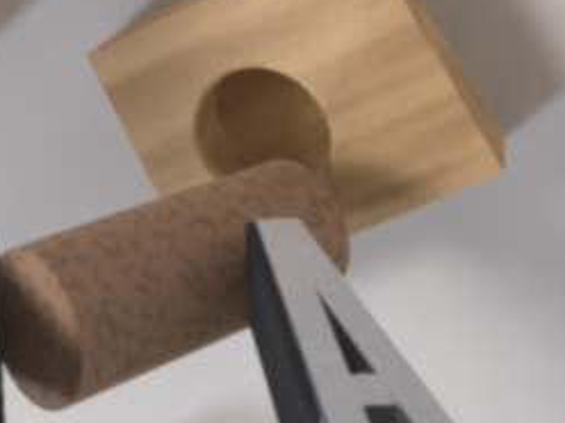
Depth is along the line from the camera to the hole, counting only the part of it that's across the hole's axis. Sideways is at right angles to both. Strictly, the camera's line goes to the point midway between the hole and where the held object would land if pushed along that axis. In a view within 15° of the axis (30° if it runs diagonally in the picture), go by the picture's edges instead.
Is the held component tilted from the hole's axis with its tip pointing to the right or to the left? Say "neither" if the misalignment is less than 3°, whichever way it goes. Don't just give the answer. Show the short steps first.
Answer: Tip at (296, 226)
30 mm back along its center line: (85, 308)
If it were straight, that would be at (244, 348)
The difference has a component of 163.2 px to the left
At about 11.96 px/mm, that's 163.2 / 11.96 = 13.6 mm
Its back end leans asin(13.6 / 30) = 27° that way, so its tip points to the right
Final answer: right

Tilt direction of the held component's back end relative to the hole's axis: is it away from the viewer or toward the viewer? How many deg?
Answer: away, 17°

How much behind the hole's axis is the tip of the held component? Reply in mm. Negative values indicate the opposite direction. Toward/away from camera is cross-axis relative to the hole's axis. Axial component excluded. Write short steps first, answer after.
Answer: Tip at (296, 226), hole at (262, 135)
Gap along the axis ≈ 6.3 mm
Pushed straight in, it lands at (305, 206)
Its miss has a component of 37.7 px away from the viewer
Scale that way ≈ 8.51 px/mm
Offset = 37.7 / 8.51 = 4.4 mm
Final answer: 4.4

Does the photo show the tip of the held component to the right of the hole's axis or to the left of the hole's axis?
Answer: right
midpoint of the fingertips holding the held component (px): (121, 274)
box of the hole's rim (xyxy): [197, 68, 330, 203]
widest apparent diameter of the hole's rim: 143 px
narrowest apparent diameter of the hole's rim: 124 px
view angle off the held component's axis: 45°
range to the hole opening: 16.3 cm
